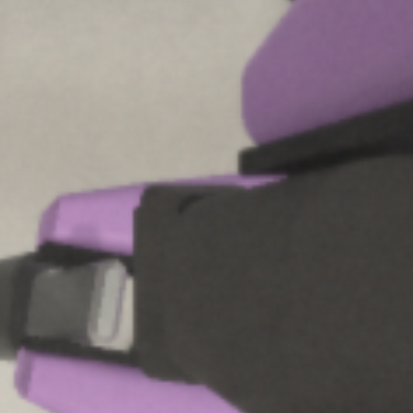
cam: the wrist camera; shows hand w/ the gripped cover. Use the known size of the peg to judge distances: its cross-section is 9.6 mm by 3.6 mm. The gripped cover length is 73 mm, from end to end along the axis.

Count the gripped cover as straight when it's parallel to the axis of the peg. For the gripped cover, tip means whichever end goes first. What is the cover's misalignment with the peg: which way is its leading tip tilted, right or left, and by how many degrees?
Right, 8 degrees
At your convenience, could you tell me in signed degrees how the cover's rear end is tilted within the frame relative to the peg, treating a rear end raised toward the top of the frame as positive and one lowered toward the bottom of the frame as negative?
-4°
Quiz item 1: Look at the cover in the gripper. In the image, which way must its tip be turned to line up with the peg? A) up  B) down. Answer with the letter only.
B
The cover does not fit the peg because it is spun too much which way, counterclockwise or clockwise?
counterclockwise
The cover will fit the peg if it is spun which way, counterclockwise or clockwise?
clockwise
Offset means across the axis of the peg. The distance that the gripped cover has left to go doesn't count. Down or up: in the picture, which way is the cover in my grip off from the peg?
up
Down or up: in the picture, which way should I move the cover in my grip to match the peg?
down
